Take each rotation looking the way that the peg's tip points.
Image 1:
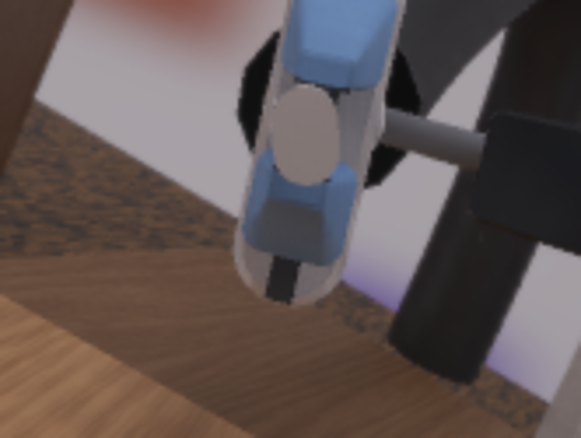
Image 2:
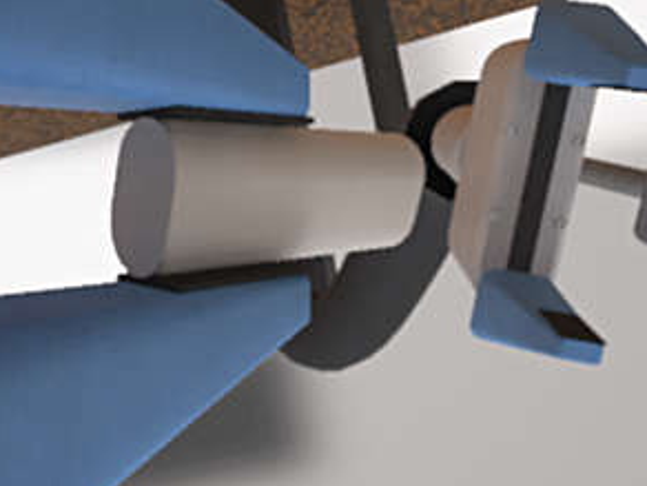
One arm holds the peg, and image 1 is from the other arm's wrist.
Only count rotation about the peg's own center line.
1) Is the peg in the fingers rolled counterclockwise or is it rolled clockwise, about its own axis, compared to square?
Clockwise
